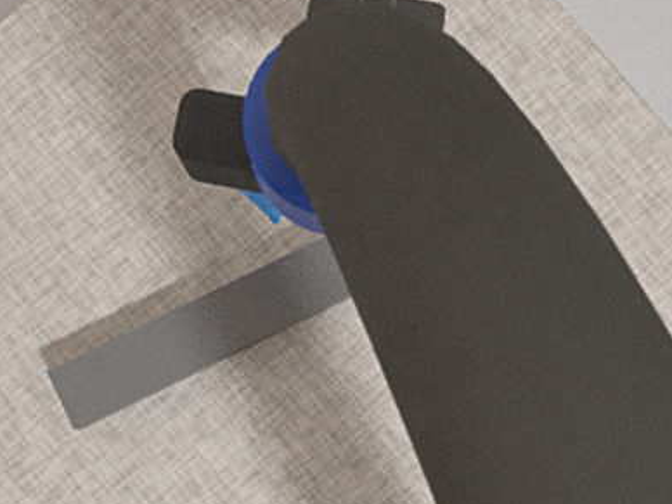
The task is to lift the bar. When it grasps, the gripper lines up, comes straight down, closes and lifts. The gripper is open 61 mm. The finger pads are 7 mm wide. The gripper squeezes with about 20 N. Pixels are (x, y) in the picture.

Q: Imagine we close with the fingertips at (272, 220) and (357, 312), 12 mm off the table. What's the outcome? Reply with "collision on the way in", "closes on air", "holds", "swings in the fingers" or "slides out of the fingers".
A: holds
